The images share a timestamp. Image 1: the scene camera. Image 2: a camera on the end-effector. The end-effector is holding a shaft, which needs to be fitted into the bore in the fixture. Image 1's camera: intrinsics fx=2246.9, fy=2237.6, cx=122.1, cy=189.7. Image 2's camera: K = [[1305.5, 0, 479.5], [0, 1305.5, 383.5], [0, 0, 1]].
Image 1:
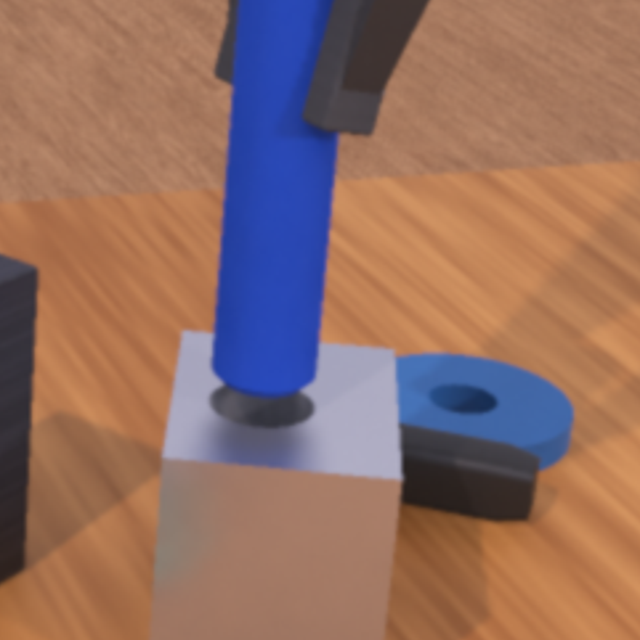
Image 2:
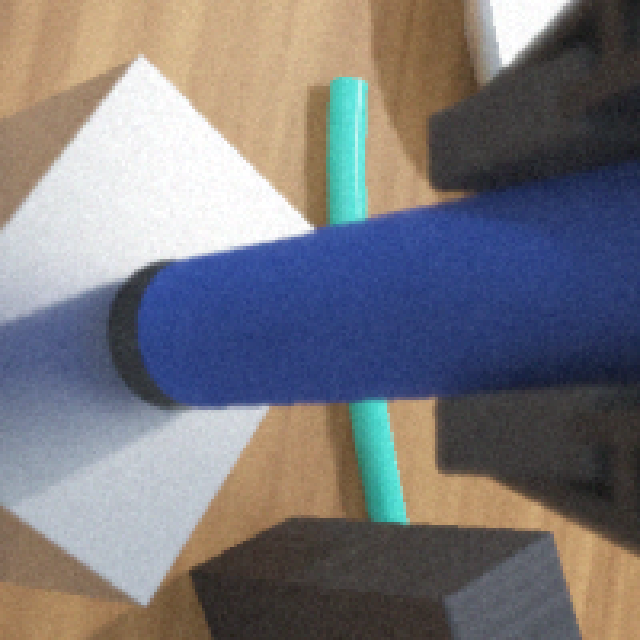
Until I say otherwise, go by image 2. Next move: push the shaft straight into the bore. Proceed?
Yes. It's lined up and straight, so push it straight in.

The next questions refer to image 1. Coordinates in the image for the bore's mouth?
[261, 404]

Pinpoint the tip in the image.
[262, 379]

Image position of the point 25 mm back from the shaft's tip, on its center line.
[274, 239]

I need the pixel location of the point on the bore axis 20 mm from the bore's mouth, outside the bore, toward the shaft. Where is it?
[271, 293]

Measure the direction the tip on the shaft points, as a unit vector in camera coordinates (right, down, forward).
[-0.05, 0.94, 0.35]

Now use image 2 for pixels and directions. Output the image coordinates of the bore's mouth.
[178, 334]

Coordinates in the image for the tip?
[198, 333]

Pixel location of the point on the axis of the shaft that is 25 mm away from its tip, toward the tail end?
[331, 316]

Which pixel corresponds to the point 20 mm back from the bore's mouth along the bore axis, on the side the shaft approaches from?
[276, 321]

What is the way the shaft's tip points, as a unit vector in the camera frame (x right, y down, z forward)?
[-0.68, 0.04, 0.73]

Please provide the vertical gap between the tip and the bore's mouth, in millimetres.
4.4

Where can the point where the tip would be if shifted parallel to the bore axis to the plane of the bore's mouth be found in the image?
[178, 335]

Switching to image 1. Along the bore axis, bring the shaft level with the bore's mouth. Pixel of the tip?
[260, 403]
